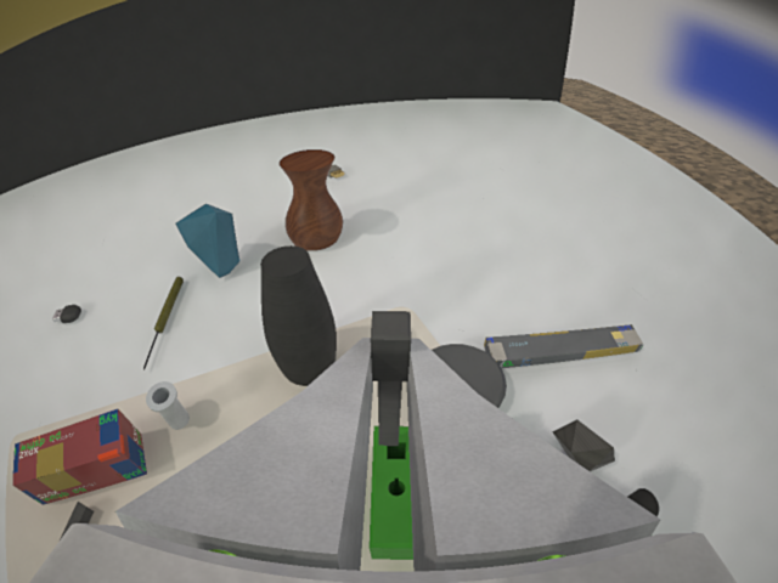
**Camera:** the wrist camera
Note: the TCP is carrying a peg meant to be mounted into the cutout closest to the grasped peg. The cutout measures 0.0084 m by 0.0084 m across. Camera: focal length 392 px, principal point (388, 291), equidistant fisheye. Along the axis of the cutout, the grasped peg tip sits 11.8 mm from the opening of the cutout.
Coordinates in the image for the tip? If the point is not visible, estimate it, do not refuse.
(388, 437)

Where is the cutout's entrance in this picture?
(396, 450)

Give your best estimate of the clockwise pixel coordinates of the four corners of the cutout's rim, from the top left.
(387, 442), (406, 442), (406, 459), (387, 458)

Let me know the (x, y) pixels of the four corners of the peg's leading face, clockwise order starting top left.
(379, 428), (398, 429), (398, 445), (378, 445)

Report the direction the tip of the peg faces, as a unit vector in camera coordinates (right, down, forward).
[-0.01, 0.74, 0.67]

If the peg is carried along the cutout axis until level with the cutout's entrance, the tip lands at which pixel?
(388, 448)

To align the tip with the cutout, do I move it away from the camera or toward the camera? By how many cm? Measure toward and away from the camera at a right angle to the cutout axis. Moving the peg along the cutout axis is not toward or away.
toward, 0.09 cm
